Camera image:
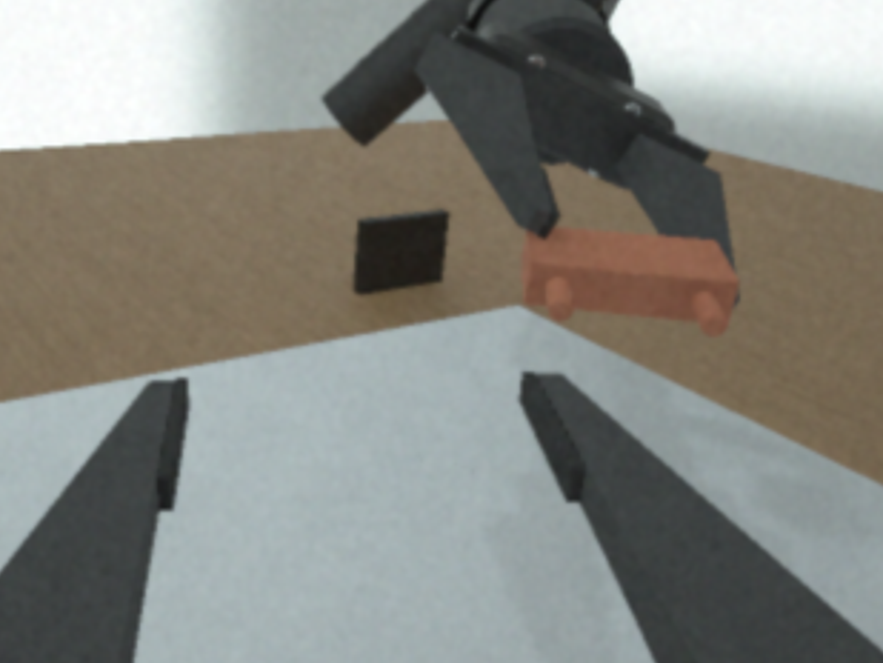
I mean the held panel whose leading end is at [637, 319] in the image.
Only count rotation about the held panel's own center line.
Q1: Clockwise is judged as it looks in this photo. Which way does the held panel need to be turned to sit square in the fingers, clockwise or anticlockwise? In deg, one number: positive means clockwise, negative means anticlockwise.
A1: 23
